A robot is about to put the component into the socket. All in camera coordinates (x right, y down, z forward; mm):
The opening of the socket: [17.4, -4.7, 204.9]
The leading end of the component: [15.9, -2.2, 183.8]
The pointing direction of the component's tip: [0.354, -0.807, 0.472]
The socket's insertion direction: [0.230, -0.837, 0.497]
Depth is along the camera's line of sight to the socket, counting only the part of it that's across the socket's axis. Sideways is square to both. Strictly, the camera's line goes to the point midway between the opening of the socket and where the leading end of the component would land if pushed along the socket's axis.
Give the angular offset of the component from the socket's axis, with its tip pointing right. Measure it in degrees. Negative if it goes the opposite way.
+7
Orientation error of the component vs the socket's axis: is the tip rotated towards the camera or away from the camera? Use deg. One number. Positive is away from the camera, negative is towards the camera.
-1
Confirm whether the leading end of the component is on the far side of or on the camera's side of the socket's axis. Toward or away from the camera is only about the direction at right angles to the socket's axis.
camera's side
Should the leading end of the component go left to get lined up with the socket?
yes
